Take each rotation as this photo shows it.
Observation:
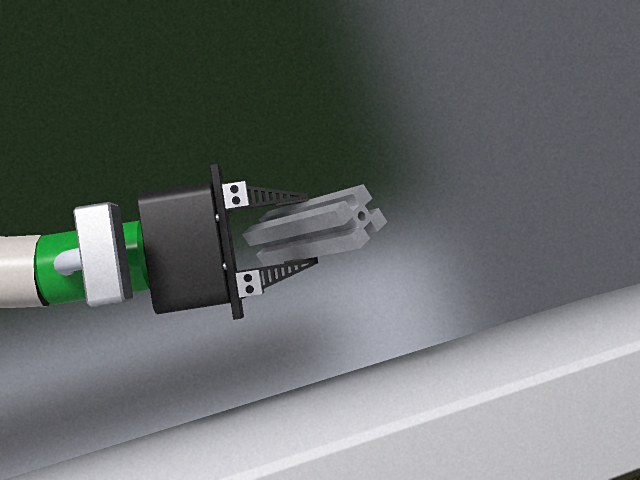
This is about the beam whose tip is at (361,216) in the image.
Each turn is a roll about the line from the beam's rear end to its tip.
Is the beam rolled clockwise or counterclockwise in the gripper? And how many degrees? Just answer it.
30° counterclockwise
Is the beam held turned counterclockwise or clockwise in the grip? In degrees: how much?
30° counterclockwise
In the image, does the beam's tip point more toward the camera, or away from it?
toward
